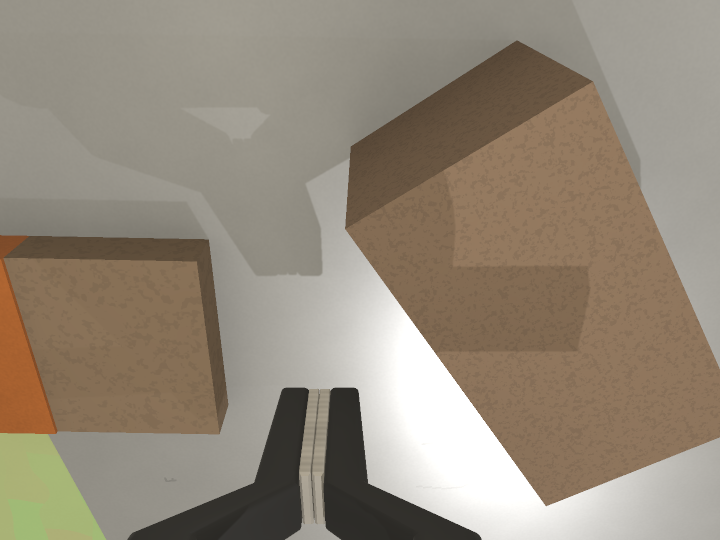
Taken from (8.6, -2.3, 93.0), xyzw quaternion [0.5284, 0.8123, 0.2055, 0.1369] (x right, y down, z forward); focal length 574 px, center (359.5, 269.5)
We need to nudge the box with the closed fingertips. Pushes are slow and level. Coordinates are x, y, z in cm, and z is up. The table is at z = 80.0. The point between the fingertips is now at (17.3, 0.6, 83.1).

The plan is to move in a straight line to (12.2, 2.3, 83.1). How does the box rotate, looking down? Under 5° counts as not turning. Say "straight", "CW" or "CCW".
CW
